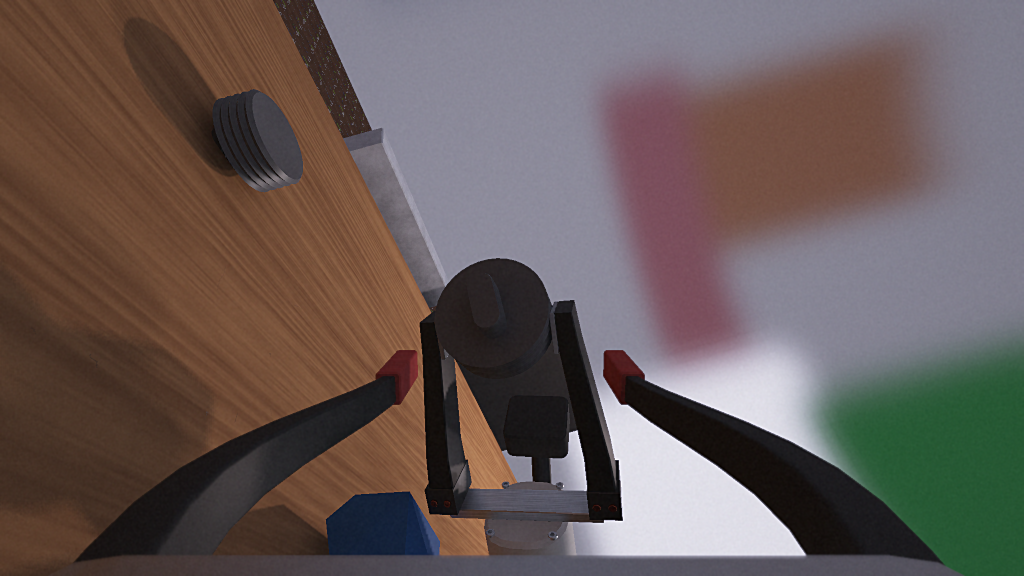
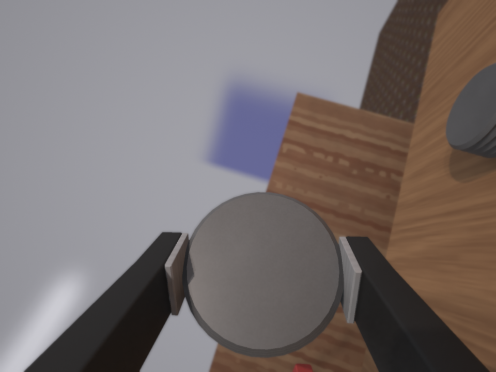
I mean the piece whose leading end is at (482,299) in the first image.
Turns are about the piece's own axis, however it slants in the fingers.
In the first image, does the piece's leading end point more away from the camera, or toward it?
Toward
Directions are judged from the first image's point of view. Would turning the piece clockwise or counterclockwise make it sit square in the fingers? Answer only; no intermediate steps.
Clockwise
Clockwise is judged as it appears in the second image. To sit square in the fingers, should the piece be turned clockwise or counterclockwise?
Counterclockwise
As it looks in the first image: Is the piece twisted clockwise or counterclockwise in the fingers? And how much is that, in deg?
15° counterclockwise
